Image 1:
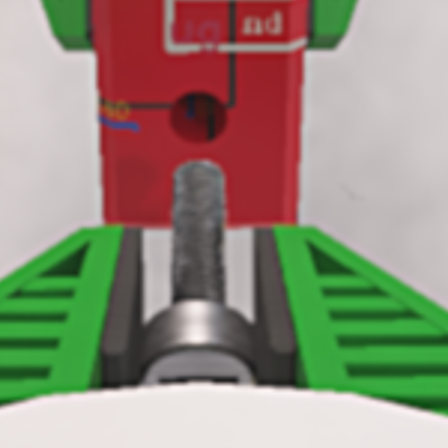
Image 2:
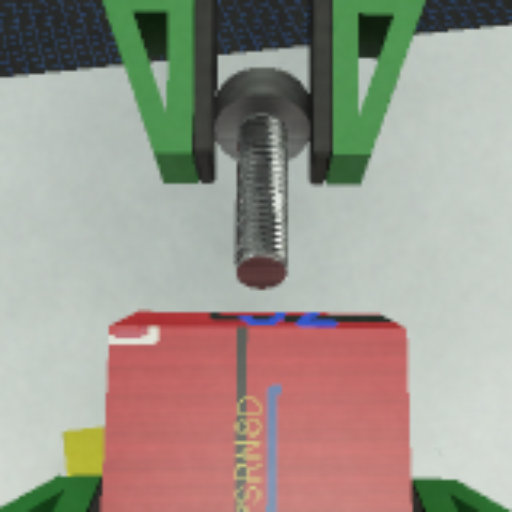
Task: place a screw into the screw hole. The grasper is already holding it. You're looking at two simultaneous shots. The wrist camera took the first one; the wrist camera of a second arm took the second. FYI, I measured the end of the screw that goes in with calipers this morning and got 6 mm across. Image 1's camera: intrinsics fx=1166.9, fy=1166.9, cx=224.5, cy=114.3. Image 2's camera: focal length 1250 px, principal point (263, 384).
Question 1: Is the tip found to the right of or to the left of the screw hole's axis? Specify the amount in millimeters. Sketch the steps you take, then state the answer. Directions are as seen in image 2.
Tip at (261, 273), screw hole at (260, 382)
Gap along the axis ≈ 12.8 mm
Pushed straight in, it lands at (260, 386)
Its miss has a component of 0.2 px to the right
Scale that way ≈ 9.52 px/mm
Offset = 0.2 / 9.52 = 0.0 mm
Final answer: 0.0 mm
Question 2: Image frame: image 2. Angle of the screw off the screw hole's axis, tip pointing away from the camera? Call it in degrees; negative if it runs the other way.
-18
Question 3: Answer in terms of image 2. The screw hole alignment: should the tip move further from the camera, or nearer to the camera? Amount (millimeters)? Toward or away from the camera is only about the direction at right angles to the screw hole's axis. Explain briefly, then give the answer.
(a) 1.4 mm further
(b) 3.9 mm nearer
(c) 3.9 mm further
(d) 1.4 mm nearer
Image 2: tip at (261, 273), screw hole at (260, 382)
Image 1: tip at (198, 177), screw hole at (198, 117)
Let g be the gap along the axis, d the offset away from image 2's camera, and s the offset to the right in image 2
s ≈ 0.0 mm
In image 2 it looks 11.8 mm out along the axis: 0.95 g - 0.3 d = 11.8
In image 1 it looks 6.8 mm out along the axis: 0.43 g + 0.9 d = 6.8
Solving: g = 12.9 mm, d = 1.4 mm
Final answer: d
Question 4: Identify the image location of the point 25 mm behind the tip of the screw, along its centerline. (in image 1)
(198, 361)
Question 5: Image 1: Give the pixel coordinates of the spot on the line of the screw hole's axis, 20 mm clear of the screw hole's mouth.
(198, 197)
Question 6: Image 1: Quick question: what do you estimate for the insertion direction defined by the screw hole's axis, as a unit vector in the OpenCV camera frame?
[-0.02, -0.43, 0.90]
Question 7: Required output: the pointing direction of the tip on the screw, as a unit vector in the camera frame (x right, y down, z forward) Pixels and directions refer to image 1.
[-0.02, -0.69, 0.72]
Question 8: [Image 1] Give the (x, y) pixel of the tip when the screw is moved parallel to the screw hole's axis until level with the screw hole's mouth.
(198, 127)
